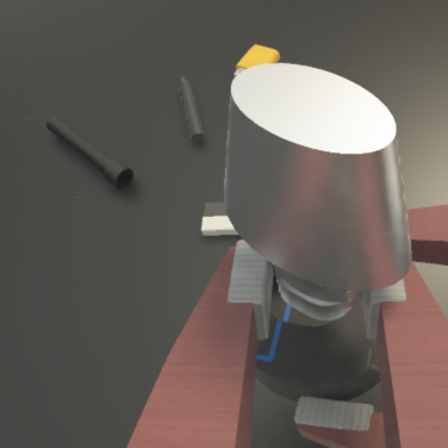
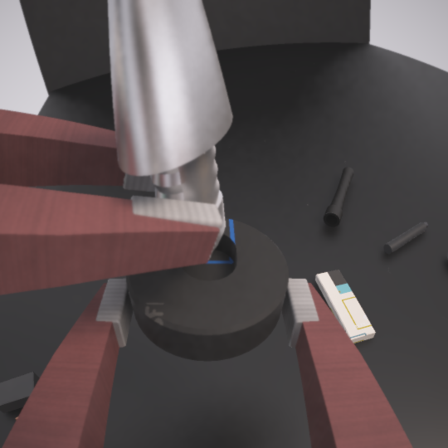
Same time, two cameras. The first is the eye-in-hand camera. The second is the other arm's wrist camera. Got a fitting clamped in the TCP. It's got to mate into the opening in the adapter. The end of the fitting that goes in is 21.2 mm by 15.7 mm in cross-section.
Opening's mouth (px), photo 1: [304, 295]
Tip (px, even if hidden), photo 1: [316, 289]
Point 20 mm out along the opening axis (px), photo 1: [302, 258]
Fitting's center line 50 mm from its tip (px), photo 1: [312, 180]
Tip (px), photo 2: [196, 235]
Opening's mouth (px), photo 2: [208, 254]
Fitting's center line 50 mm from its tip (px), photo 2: [169, 71]
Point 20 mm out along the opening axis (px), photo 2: [209, 205]
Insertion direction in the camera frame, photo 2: [0.00, 0.64, 0.77]
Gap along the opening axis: 11.7 mm
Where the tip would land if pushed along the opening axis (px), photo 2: [197, 263]
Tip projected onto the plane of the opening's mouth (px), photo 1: [317, 309]
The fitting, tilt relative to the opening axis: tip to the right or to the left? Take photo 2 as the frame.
Right
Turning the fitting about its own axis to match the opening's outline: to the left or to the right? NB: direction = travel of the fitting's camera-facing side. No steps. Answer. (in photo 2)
Right
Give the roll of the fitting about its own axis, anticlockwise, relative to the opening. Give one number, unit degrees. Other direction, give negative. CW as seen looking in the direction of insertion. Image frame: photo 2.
-19
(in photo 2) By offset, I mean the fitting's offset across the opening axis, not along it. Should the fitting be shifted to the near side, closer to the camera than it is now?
No
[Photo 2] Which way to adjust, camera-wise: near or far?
Far.
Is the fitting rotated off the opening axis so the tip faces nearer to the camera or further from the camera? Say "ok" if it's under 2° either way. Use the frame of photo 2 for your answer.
ok
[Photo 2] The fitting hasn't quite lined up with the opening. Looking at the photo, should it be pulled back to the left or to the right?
It should be pulled back to the right.
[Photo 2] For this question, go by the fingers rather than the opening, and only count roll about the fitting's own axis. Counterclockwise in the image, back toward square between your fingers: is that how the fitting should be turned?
Yes
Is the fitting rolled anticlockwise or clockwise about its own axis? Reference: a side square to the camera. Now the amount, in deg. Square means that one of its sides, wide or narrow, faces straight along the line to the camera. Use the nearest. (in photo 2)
Clockwise, 27°
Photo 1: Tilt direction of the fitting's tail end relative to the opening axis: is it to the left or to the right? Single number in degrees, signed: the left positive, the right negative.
1
